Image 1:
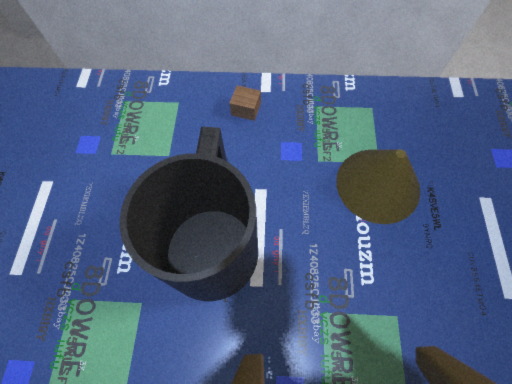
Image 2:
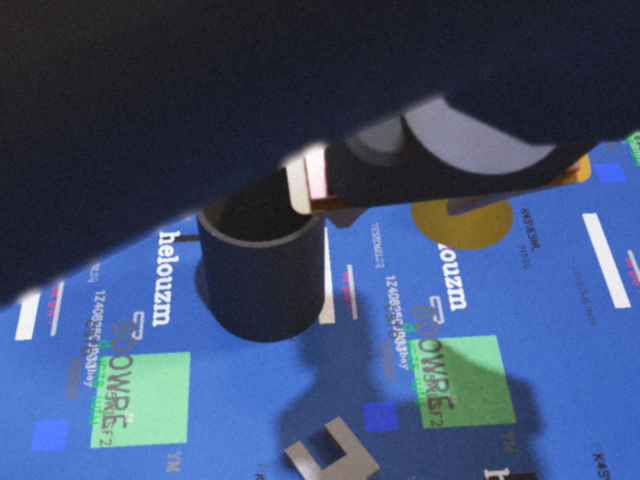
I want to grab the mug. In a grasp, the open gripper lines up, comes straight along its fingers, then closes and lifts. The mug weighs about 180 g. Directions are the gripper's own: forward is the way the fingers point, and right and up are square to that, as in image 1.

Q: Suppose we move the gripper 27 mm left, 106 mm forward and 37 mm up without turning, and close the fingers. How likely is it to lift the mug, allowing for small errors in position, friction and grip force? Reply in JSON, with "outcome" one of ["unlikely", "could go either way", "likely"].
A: {"outcome": "likely"}

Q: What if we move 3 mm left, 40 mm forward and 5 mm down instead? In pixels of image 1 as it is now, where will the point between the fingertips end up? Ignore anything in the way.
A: [307, 312]

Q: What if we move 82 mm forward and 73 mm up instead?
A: [295, 130]

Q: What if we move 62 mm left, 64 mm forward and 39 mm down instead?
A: [183, 360]

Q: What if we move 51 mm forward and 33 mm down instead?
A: [312, 360]
